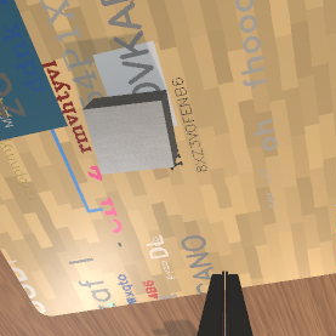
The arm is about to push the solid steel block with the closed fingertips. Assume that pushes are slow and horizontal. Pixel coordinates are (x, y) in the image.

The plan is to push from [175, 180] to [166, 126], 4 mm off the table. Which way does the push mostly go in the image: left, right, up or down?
up

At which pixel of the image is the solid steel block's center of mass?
[133, 132]

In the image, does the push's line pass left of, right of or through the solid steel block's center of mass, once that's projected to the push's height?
Right of it

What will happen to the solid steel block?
It slides, and turns counterclockwise by about 40° (seen from above).
